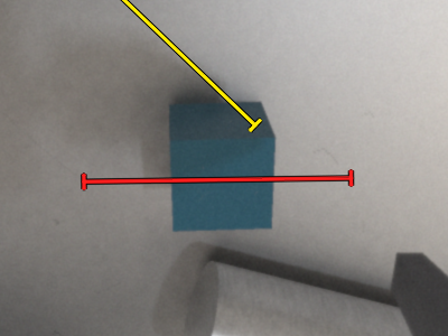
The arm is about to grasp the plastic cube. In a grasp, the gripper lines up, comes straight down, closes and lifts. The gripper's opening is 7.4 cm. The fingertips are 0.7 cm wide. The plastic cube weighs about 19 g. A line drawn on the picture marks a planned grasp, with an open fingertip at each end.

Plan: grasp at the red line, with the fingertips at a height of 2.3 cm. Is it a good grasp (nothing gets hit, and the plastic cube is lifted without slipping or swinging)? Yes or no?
Yes
